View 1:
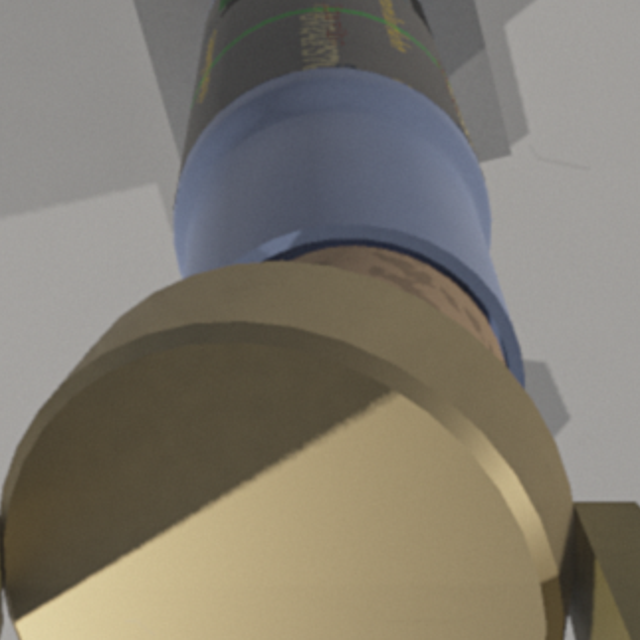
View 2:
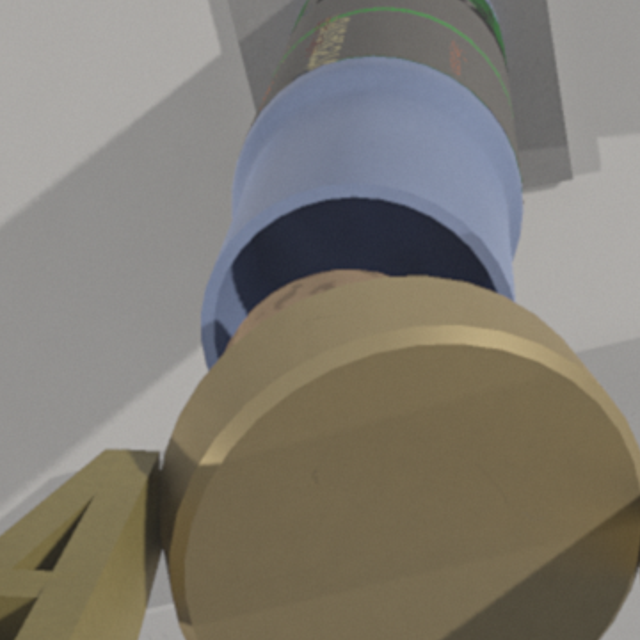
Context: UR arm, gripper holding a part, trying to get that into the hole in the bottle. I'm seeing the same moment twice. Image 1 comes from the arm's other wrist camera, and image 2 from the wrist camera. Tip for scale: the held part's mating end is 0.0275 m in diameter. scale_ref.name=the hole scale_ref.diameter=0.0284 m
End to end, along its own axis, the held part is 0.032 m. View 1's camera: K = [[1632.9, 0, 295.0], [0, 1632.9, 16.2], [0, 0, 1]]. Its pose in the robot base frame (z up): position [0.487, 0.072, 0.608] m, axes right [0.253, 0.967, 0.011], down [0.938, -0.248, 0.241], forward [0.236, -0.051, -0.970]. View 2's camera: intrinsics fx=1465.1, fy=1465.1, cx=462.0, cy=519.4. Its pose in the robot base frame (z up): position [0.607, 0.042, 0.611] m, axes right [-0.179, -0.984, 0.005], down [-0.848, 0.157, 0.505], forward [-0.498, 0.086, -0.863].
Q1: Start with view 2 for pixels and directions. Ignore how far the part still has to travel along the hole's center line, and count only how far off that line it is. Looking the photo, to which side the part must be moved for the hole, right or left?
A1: Right
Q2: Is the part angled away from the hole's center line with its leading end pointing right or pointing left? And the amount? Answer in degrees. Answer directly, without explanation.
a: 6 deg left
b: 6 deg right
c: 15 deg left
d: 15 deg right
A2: c
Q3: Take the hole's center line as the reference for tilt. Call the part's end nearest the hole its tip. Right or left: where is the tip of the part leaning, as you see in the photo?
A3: left
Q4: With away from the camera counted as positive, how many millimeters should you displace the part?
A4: -3.4 mm
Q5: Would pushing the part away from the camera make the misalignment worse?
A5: Yes
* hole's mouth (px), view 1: (347, 391)
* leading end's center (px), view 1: (365, 379)
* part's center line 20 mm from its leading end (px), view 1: (307, 505)
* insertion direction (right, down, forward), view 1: [-0.01, -0.24, 0.97]
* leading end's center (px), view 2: (341, 388)
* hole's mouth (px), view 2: (359, 338)
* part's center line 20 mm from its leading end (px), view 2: (388, 487)
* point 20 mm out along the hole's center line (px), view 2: (347, 432)
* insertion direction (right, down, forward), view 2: [0.00, -0.51, 0.86]
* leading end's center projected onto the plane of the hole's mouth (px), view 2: (344, 369)
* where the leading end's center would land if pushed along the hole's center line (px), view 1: (362, 356)
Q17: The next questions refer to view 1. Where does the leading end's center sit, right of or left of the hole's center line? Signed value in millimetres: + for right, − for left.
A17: 1.7
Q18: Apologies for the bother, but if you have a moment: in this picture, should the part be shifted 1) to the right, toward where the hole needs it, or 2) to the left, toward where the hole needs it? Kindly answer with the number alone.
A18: 2
